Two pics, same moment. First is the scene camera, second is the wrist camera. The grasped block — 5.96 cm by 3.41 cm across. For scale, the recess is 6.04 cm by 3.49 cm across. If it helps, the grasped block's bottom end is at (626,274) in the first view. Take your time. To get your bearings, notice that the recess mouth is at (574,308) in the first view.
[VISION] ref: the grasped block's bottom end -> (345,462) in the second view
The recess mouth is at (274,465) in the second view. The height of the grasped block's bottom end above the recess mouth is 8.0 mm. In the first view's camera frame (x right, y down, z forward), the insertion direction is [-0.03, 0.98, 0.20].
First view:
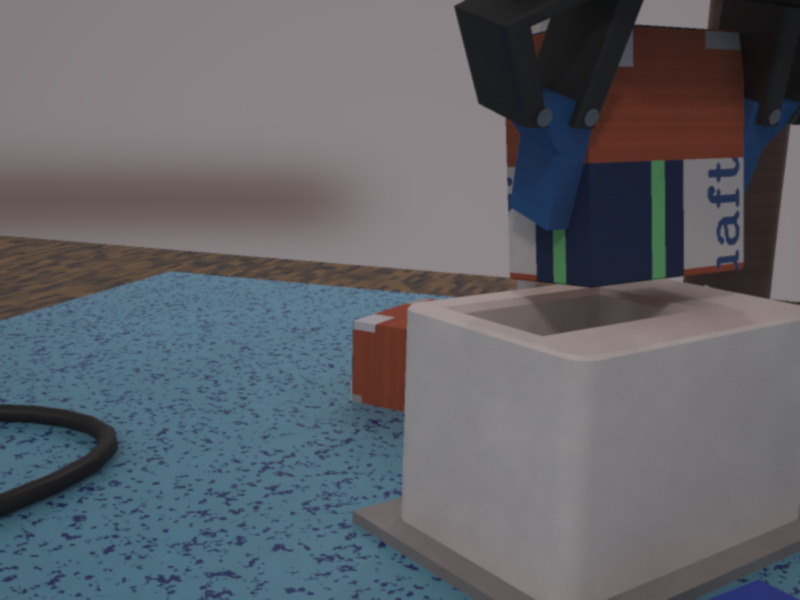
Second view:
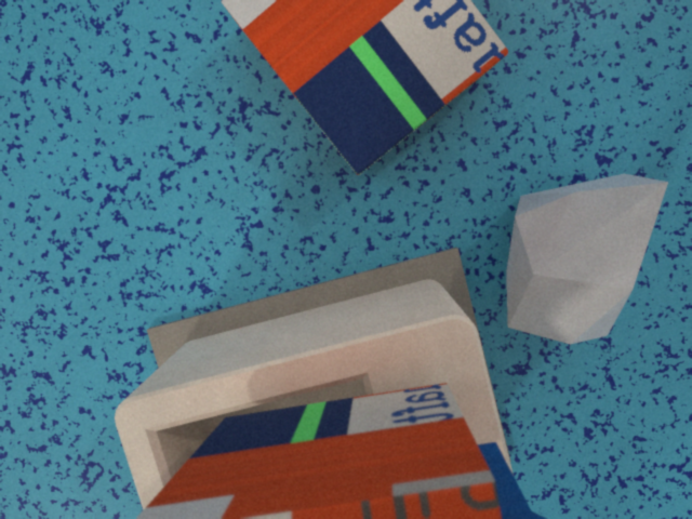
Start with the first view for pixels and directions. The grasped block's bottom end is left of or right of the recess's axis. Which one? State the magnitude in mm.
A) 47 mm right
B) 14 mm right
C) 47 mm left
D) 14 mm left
B
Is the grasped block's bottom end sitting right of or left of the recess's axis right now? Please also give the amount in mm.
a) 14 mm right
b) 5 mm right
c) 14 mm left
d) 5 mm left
a
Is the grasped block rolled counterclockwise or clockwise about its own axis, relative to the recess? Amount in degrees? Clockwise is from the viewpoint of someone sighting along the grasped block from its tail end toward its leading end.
Clockwise, 5°
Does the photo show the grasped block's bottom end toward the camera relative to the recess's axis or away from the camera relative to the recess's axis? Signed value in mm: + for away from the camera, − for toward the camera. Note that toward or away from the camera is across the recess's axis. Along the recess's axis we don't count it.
15
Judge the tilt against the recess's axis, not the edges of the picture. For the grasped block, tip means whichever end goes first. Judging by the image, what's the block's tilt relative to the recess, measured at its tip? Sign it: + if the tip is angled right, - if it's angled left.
5°
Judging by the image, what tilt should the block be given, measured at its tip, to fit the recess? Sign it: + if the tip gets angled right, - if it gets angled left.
-5°
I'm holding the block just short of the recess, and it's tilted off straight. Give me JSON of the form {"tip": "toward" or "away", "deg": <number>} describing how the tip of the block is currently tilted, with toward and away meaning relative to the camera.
{"tip": "toward", "deg": 3}
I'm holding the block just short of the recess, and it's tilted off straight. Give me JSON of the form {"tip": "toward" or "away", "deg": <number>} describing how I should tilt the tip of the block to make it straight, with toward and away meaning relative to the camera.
{"tip": "away", "deg": 3}
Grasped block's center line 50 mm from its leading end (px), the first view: (624,100)
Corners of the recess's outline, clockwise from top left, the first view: (452,307), (600,288), (693,308), (542,333)
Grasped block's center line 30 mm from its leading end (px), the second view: (338,511)
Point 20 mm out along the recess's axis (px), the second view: (263,502)
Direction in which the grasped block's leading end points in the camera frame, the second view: [0.05, -0.03, 1.00]
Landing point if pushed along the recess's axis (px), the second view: (346,449)
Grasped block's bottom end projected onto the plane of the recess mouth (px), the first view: (624,301)
